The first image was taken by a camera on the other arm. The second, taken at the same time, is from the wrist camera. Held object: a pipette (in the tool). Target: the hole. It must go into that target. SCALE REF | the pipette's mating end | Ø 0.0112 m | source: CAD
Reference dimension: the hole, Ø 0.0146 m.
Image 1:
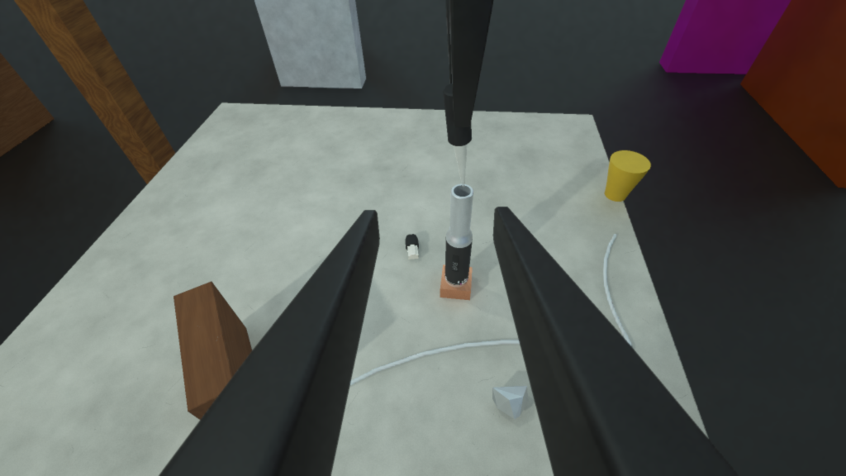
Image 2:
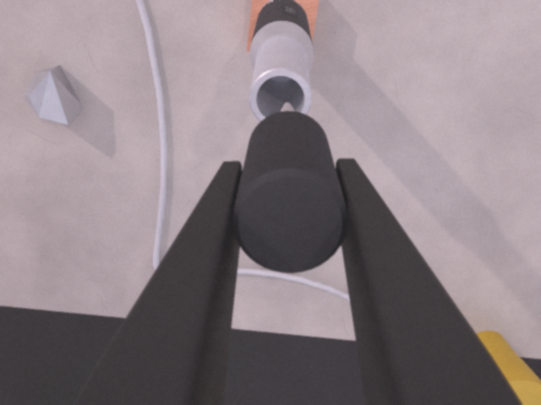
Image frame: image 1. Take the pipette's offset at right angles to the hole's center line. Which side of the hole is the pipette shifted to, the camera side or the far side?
The far side, 2.2 mm.
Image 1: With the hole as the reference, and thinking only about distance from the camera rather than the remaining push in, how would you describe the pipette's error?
Further from the camera than the target
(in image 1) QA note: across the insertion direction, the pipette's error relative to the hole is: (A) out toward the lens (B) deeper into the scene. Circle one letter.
B
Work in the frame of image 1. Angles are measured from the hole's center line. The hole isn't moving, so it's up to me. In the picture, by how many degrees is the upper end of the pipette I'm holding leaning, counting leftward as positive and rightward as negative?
6°
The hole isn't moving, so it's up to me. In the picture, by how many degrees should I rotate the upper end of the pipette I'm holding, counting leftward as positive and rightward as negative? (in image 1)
-6°
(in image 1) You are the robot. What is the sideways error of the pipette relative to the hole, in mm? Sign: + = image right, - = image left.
+0.7 mm
